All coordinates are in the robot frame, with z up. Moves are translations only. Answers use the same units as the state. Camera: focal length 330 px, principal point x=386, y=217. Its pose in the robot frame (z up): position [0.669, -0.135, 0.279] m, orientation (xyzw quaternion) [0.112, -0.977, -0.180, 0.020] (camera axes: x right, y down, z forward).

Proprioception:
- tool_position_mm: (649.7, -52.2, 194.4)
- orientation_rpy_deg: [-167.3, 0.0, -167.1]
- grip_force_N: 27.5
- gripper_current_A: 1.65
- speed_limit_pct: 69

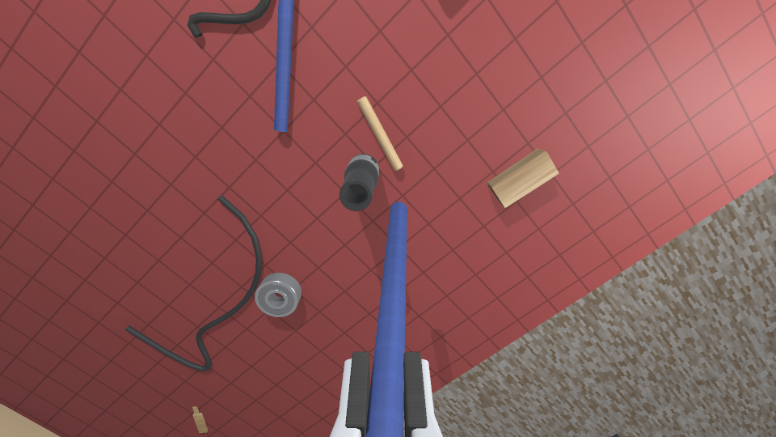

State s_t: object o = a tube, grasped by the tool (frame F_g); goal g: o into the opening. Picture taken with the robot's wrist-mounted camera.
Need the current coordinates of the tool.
(649.7, -52.2, 194.4)
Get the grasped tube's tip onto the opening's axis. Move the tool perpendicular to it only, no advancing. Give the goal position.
(677.6, -51.4, 194.4)
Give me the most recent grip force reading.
27.5 N
